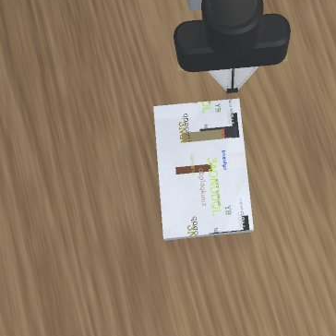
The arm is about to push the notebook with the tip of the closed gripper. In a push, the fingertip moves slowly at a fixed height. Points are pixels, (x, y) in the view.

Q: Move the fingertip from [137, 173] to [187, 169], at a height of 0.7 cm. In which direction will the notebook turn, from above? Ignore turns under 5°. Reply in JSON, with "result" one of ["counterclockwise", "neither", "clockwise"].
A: {"result": "neither"}
